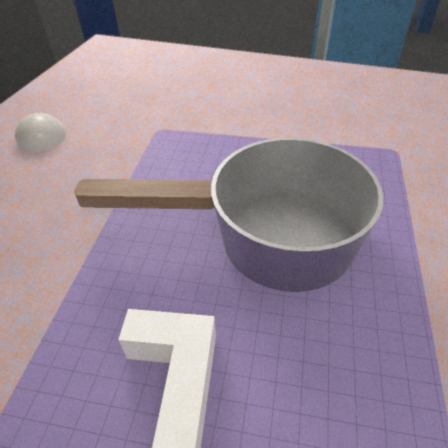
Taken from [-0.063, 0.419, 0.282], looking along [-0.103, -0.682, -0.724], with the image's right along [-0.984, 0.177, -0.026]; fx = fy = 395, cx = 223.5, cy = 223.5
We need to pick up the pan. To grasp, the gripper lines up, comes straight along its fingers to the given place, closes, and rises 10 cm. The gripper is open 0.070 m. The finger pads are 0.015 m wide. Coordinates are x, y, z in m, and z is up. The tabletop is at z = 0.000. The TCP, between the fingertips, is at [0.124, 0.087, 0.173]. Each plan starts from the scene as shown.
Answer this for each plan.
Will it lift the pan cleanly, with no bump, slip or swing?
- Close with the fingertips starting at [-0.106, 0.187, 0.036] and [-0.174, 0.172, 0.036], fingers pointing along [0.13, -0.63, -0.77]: No.
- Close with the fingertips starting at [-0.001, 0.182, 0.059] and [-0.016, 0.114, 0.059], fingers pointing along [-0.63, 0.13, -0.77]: No.
